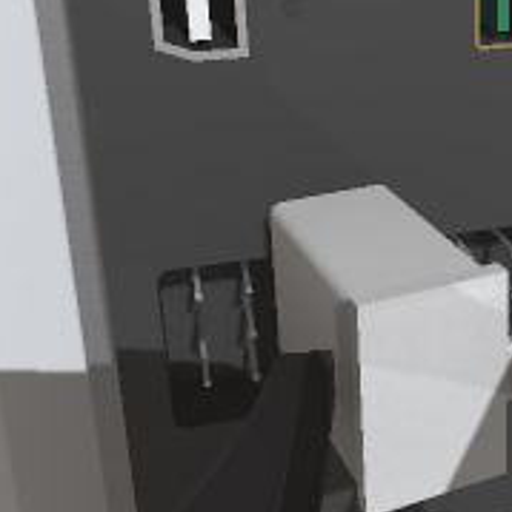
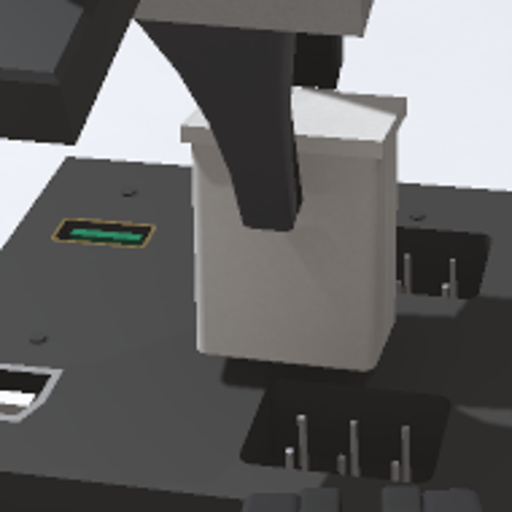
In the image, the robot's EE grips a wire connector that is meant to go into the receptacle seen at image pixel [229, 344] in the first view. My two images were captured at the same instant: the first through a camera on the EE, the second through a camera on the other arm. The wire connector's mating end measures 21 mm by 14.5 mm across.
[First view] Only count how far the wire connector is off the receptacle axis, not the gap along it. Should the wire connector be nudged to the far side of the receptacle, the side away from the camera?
Yes

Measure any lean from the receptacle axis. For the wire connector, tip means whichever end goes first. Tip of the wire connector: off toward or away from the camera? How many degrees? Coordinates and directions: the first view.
Toward, 2°

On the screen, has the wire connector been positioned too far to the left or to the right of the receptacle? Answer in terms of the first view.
It has been positioned too far to the right.

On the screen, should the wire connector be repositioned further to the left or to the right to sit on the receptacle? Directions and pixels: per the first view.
It should be repositioned further to the left.

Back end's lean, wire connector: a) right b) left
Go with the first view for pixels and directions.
a

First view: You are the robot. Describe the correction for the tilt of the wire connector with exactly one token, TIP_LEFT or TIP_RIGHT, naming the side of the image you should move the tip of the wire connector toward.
TIP_RIGHT
